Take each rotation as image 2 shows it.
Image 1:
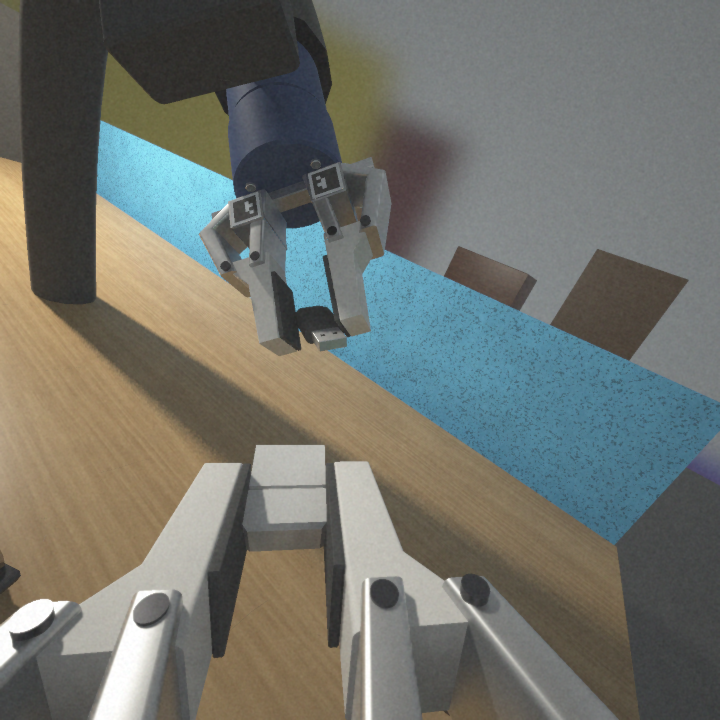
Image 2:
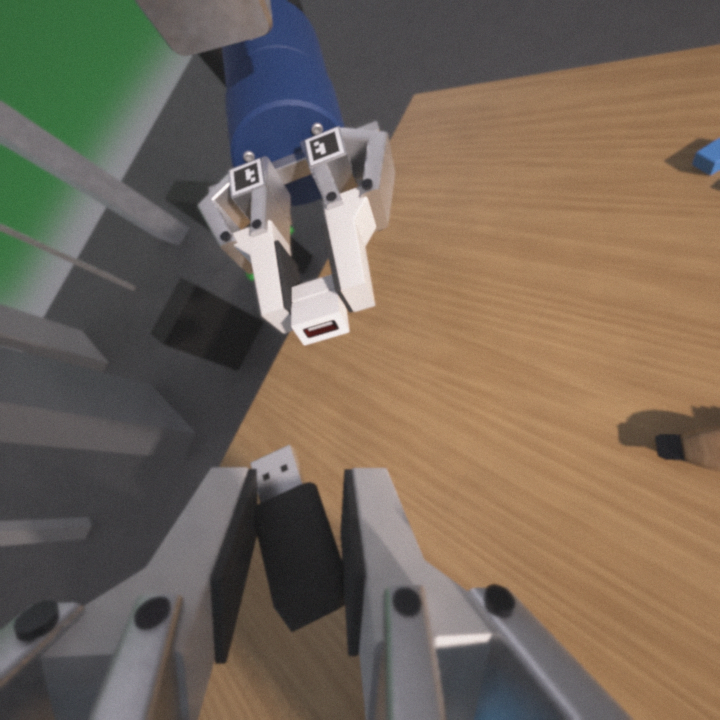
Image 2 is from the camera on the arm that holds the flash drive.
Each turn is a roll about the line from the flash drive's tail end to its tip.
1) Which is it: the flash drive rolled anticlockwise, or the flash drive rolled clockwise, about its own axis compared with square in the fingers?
anticlockwise
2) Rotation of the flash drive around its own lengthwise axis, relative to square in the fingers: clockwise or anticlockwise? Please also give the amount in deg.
anticlockwise, 17 degrees
